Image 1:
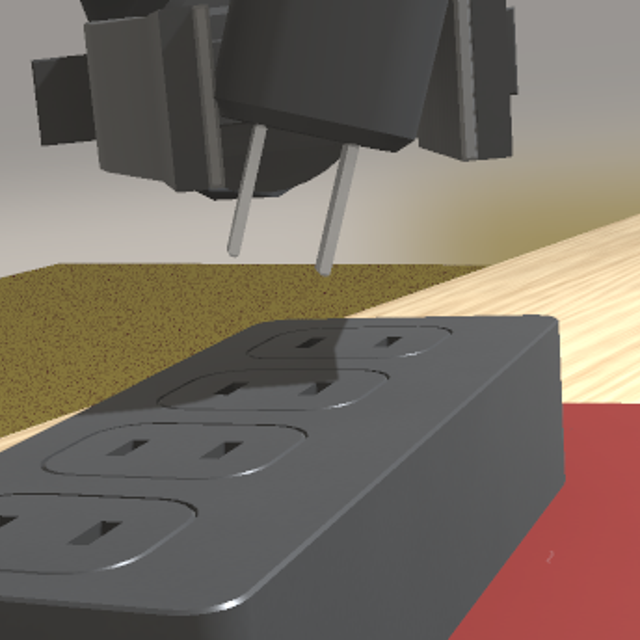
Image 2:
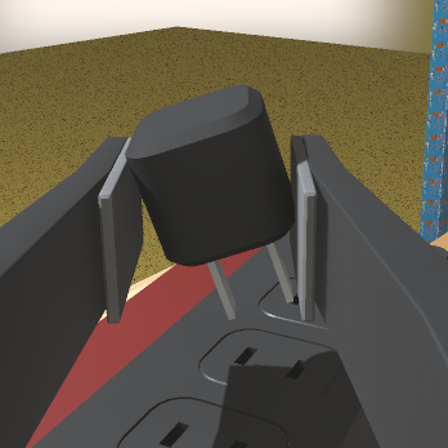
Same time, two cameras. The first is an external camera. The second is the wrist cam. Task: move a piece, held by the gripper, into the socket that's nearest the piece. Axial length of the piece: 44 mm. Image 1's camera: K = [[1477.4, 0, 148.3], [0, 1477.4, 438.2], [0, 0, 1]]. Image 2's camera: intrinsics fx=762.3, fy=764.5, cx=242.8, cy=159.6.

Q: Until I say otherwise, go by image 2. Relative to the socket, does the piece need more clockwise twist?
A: Yes.
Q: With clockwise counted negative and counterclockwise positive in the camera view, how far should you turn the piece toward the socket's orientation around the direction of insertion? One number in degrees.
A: -27°
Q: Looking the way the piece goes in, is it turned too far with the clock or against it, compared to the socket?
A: Against it
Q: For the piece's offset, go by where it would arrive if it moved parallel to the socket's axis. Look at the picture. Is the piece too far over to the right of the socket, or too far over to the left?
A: left
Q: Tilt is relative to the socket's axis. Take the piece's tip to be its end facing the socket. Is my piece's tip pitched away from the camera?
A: Yes.
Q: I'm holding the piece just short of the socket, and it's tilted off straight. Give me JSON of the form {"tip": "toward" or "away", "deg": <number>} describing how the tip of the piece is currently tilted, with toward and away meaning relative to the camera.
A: {"tip": "away", "deg": 3}
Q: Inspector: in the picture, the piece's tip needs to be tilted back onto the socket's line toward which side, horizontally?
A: Left
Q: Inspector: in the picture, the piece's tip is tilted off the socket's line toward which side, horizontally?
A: Right
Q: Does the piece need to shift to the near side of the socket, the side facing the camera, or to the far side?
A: far
